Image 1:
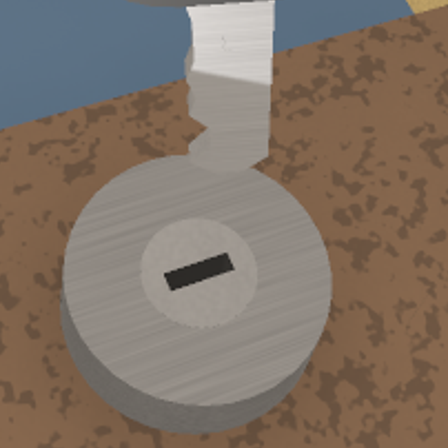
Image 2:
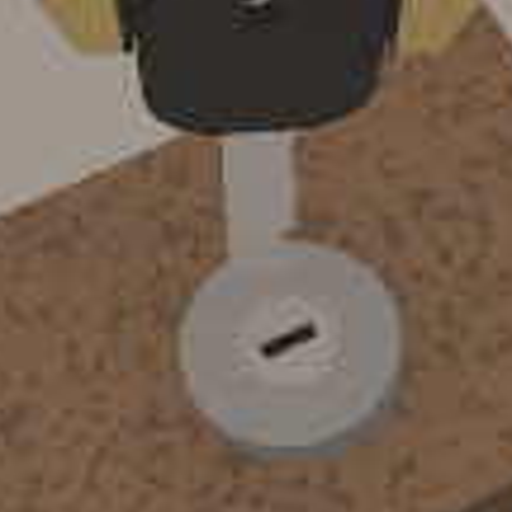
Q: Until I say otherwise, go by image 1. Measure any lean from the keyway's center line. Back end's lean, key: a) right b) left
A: b
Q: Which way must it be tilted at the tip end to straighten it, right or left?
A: left
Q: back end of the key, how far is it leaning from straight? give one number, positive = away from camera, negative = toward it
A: -5°
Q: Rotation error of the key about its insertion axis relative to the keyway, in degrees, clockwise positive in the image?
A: +18
